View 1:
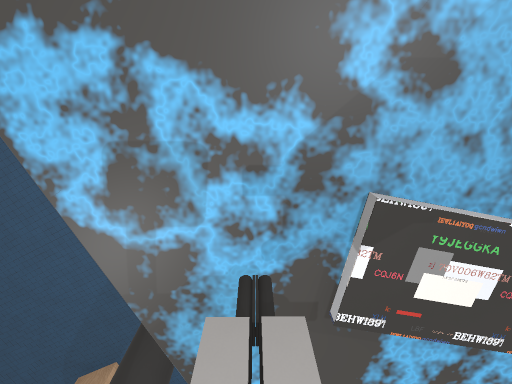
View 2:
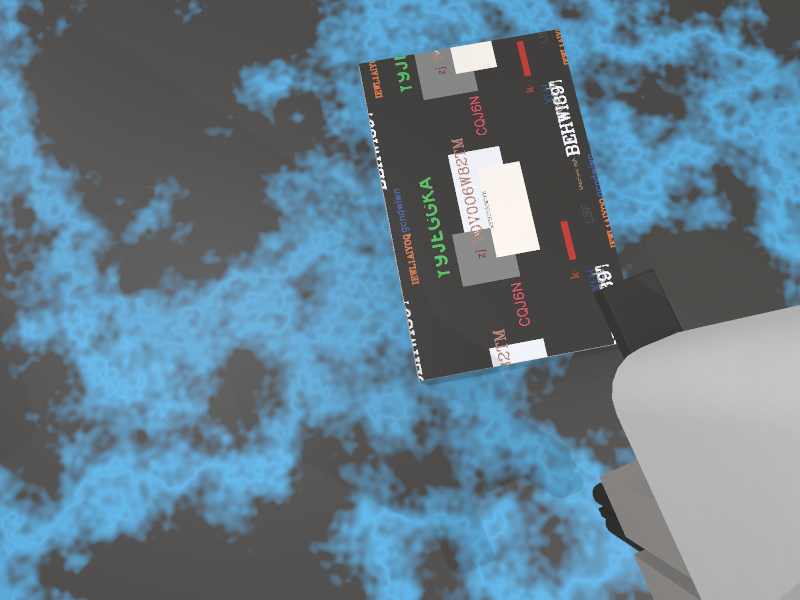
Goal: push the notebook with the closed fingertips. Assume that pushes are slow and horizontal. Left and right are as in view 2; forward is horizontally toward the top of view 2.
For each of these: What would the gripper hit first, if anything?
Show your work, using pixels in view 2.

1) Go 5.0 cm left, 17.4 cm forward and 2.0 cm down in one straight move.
Path of the gripper's tip: (616, 505) to (453, 63)
Height above the table: 1.9 cm to 0.0 cm
After 7.6 cm, a finger hits the notebook at (522, 299).
Answer: The notebook
